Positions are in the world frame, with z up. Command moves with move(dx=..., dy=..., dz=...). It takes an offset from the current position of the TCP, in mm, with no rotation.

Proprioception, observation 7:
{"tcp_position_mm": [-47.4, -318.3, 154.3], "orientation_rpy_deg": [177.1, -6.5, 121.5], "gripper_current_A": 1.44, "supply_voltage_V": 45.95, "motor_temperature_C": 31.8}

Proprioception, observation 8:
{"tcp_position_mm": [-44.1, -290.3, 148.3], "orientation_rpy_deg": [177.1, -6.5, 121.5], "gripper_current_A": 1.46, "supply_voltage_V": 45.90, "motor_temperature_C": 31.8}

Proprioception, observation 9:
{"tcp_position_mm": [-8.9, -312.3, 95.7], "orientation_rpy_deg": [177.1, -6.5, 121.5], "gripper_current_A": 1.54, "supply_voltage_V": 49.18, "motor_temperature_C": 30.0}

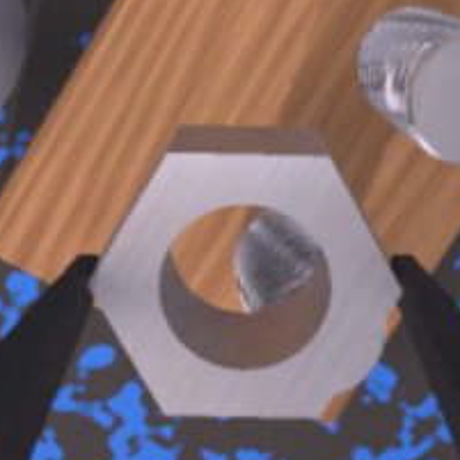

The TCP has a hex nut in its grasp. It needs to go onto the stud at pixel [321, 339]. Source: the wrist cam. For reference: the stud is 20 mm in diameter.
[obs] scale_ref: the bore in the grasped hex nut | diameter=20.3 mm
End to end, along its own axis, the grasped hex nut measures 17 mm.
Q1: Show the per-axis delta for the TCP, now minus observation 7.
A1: [38.5, 6.0, -58.6]
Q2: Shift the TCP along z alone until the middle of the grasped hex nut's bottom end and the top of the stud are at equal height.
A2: move(dx=0.0, dy=0.0, dz=-2.2)
